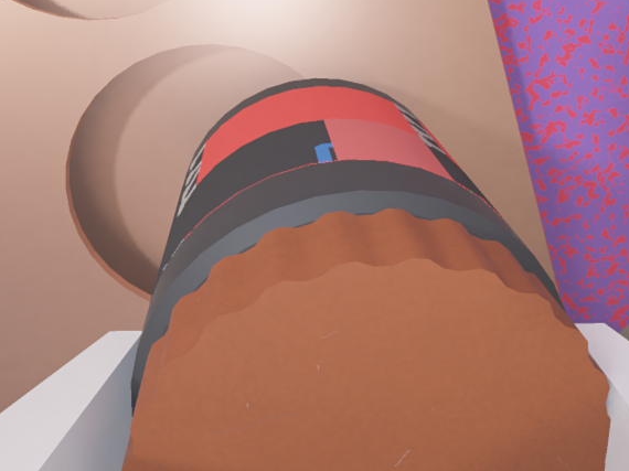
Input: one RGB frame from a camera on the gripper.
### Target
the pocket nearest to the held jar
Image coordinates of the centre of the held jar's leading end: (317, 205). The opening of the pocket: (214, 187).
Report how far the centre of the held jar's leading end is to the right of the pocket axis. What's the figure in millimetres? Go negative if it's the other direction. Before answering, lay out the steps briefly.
Leading end at (317, 205), pocket at (214, 187)
Gap along the axis ≈ 12.1 mm
Pushed straight in, it lands at (313, 187)
Its miss has a component of 98.5 px to the right
Scale that way ≈ 4.13 px/mm
Offset = 98.5 / 4.13 = 23.8 mm
So: +23.8
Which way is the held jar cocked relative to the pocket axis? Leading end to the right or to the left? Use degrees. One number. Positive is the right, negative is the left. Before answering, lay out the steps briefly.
Leading end at (317, 205)
50 mm back along its center line: (347, 340)
If it were straight, that would be at (346, 324)
The difference has a component of 0.7 px to the right
At about 6.48 px/mm, that's 0.7 / 6.48 = 0.1 mm
Its rear end leans asin(0.1 / 50) = 0° that way
So: 0
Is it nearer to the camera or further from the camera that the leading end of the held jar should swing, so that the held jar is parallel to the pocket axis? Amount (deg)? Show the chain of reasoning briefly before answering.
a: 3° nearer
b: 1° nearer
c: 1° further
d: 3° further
If it were straight, the held jar would be seen about 22° from end-on
It's seen about 25° from end-on
Its rear end leans 25 - 22 = 3° further from the camera, so its leading end points nearer to the camera
So: d
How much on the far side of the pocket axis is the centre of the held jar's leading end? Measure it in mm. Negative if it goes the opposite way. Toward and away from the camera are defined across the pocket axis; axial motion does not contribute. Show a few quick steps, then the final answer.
Leading end at (317, 205), pocket at (214, 187)
Gap along the axis ≈ 12.1 mm
Pushed straight in, it lands at (313, 187)
Its miss has a component of 3.5 px further from the camera
Scale that way ≈ 3.87 px/mm
Offset = 3.5 / 3.87 = 0.9 mm
So: +0.9
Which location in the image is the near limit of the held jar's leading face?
(317, 85)
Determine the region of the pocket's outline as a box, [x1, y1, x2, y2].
[65, 44, 355, 314]
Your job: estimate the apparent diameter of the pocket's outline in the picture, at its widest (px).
290
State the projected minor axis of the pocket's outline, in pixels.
269
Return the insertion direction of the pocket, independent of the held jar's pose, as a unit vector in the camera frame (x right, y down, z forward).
[-0.11, -0.27, 0.96]
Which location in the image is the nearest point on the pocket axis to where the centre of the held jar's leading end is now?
(211, 205)
